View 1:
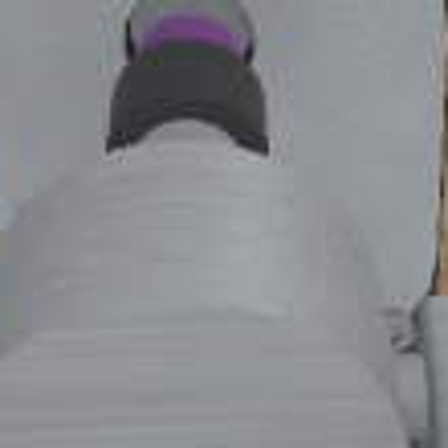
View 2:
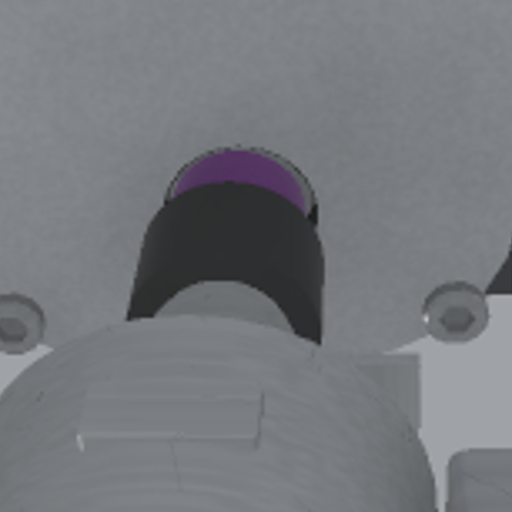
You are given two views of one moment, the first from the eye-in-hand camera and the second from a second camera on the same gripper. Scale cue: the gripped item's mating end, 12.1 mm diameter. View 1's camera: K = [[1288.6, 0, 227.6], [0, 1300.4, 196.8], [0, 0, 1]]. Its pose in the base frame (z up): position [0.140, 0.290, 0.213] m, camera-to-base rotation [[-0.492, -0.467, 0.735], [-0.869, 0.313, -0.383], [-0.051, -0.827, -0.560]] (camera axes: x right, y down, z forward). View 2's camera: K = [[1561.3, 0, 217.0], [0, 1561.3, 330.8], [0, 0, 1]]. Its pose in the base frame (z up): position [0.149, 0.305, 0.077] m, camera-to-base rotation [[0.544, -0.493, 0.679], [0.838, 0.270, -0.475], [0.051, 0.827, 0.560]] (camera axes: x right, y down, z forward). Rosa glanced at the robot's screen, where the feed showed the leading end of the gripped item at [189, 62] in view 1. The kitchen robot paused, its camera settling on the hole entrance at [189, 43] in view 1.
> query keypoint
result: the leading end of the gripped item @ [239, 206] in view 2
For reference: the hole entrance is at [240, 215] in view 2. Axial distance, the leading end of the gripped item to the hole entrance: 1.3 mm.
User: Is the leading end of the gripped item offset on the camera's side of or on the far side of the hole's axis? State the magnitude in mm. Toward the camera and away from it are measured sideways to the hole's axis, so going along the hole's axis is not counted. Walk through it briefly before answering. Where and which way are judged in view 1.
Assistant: View 1: leading end at [189, 62], hole at [189, 43]
View 2: leading end at [239, 206], hole at [240, 215]
Let g be the gap along the axis, d the offset away from view 1's camera, and s the offset to the right in view 1
s ≈ 0.3 mm
In view 1 it looks 2.0 mm out along the axis: 0.46 g + 0.89 d = 2.0
In view 2 it looks -0.8 mm out along the axis: 0.5 g - 0.86 d - 0.08 s = -0.8
Solving: g = 1.2 mm, d = 1.6 mm
Final answer: 1.6 mm to the far side
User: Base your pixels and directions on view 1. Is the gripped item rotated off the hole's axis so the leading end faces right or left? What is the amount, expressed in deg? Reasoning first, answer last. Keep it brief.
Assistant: Leading end at [189, 62]
50 mm back along its center line: [181, 377]
If it were straight, that would be at [153, 377]
The difference has a component of 28.1 px right
At about 13.13 px/mm, that's 28.1 / 13.13 = 2.1 mm
Its tail end leans asin(2.1 / 50) = 2° that way, so its leading end points left
Final answer: 2° left
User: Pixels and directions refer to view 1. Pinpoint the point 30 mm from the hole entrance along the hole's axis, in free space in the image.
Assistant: [170, 201]
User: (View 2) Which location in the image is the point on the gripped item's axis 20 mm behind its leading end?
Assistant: [223, 330]
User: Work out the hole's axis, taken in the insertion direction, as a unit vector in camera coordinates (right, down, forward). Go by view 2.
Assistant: [0.03, -0.56, 0.83]
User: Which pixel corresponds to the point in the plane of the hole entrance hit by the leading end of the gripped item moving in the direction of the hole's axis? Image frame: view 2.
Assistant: [239, 199]
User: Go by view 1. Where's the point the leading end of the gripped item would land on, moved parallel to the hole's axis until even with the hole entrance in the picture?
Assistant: [190, 57]
